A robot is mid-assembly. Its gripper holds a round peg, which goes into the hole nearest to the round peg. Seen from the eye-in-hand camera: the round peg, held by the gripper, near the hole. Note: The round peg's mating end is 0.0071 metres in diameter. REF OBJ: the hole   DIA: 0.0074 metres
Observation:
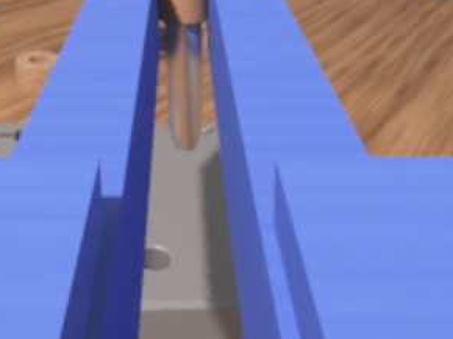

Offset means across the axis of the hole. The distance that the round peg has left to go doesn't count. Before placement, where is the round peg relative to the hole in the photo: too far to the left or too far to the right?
It's too far to the right.
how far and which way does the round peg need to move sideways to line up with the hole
5.0 mm left
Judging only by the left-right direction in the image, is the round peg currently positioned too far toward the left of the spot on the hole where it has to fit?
No
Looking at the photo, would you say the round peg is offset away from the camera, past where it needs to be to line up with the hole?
No
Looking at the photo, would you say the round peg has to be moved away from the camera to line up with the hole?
Yes
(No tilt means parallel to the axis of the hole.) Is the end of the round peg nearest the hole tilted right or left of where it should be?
right
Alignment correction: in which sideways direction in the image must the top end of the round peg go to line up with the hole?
Right
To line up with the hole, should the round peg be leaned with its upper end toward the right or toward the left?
Its upper end should be leaned toward the right.
